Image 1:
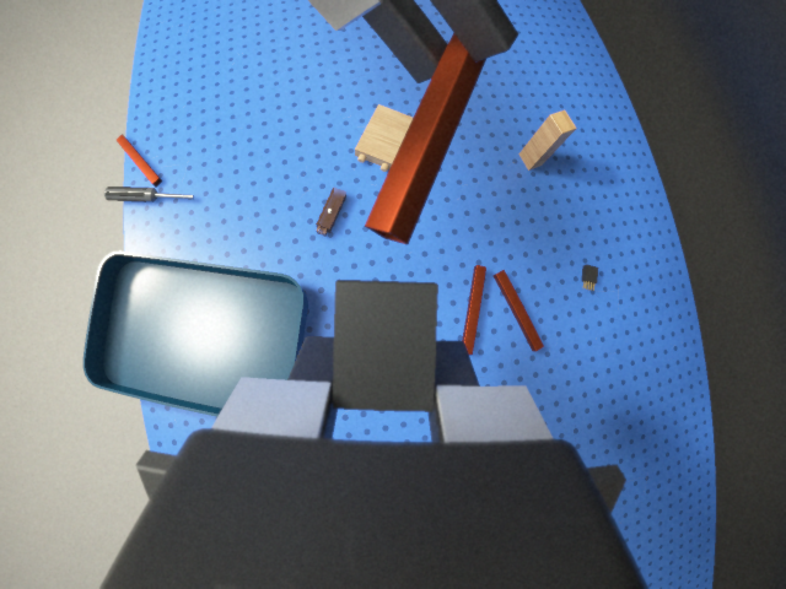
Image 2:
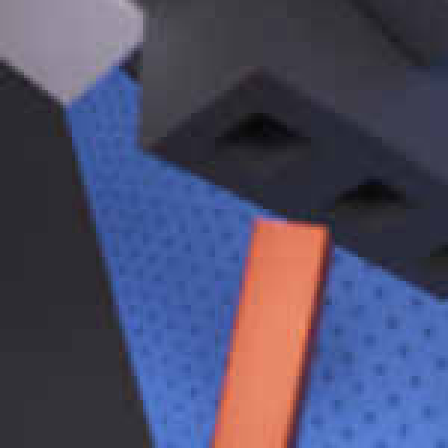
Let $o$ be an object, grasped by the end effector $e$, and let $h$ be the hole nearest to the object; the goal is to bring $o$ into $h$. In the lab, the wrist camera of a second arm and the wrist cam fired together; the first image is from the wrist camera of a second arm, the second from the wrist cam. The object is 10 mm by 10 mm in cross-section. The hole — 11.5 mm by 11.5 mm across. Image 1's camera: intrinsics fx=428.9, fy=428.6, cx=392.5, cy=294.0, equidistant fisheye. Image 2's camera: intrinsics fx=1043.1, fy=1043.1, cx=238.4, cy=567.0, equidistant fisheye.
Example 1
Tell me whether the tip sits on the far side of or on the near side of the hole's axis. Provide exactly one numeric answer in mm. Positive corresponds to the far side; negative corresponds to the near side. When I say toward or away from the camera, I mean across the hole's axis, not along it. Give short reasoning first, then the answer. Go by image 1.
Image 1: tip at (386, 235), hole at (387, 281)
Image 2: tip at (295, 234), hole at (261, 146)
Let g be the gap along the axis, d the offset away from image 1's camera, and s the offset to the right in image 1
s ≈ -0.9 mm
In image 1 it looks 12.9 mm out along the axis: 1.0 g - 0.01 d = 12.9
In image 2 it looks 4.2 mm across the axis (right is positive): 0.73 d - 0.69 s = 4.2
Solving: g = 12.9 mm, d = 4.9 mm
Answer: 4.9
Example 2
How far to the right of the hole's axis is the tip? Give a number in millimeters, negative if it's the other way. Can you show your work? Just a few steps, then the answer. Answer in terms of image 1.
Tip at (386, 235), hole at (387, 281)
Gap along the axis ≈ 13.0 mm
Pushed straight in, it lands at (384, 281)
Its miss has a component of 3.2 px left
Scale that way ≈ 3.63 px/mm
Offset = 3.2 / 3.63 = 0.9 mm
Answer: -0.9
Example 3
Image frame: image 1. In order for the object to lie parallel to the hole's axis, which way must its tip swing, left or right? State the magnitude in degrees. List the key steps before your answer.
Tip at (386, 235)
50 mm back along its center line: (448, 92)
If it were straight, that would be at (392, 75)
The difference has a component of 57.8 px right
At about 3.25 px/mm, that's 57.8 / 3.25 = 17.8 mm
Its rear end leans asin(17.8 / 50) = 21° that way, so its tip points left
Answer: 21° right
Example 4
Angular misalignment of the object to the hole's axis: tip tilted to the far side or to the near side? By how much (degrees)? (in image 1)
4° to the near side
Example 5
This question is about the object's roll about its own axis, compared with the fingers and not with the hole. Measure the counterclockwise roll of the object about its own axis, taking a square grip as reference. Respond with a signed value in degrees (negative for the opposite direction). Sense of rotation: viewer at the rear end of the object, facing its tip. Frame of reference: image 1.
12
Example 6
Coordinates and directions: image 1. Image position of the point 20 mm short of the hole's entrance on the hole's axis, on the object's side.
(390, 208)
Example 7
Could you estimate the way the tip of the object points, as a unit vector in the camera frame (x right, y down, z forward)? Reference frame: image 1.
[-0.38, 0.92, -0.04]
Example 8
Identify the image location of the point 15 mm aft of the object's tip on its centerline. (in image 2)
(275, 341)
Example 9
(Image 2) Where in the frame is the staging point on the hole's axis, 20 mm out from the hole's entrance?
(264, 269)
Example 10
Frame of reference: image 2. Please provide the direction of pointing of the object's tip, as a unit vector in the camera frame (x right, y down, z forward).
[0.18, -0.98, -0.07]
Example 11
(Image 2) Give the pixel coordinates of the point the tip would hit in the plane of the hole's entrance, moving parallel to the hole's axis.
(292, 158)
